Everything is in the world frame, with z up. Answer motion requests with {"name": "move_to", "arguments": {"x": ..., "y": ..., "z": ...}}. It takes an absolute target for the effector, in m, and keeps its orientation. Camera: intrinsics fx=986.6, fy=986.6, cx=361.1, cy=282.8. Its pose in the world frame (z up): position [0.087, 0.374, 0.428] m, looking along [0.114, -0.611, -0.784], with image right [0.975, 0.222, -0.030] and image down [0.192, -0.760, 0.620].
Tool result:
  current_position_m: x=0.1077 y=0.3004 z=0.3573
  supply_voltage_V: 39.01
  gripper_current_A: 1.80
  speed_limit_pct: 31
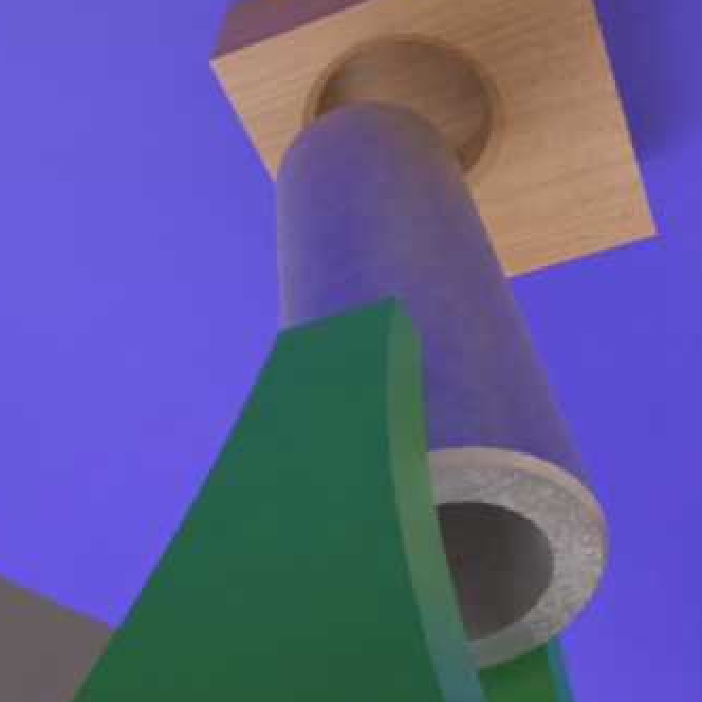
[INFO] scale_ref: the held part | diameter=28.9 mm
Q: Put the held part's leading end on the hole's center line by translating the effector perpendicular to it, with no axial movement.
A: {"name": "move_to", "arguments": {"x": 0.1124, "y": 0.3044, "z": 0.3573}}
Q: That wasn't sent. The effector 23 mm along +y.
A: {"name": "move_to", "arguments": {"x": 0.1077, "y": 0.3234, "z": 0.3573}}
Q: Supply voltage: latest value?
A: 39.01 V
